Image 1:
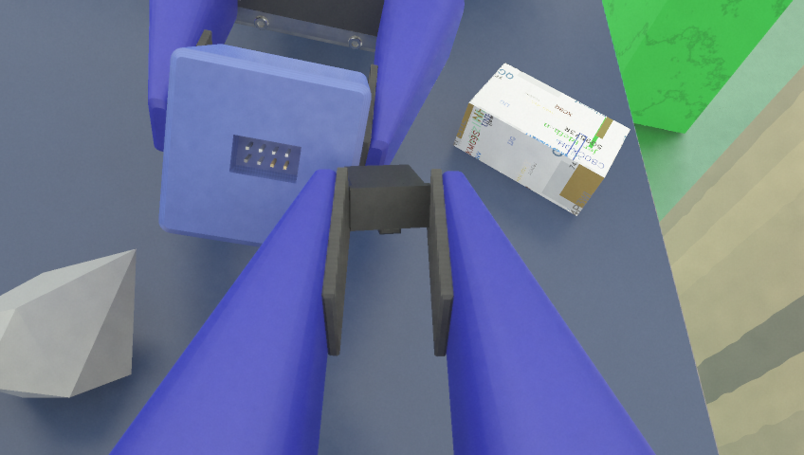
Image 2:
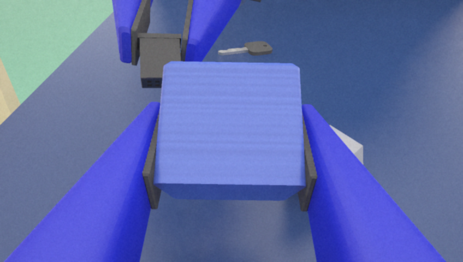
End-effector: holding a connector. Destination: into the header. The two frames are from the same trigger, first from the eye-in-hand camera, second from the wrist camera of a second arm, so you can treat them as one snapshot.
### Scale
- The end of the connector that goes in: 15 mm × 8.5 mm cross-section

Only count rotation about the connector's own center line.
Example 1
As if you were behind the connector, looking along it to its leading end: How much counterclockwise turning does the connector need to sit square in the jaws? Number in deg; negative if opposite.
0
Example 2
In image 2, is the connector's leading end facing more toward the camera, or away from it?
toward
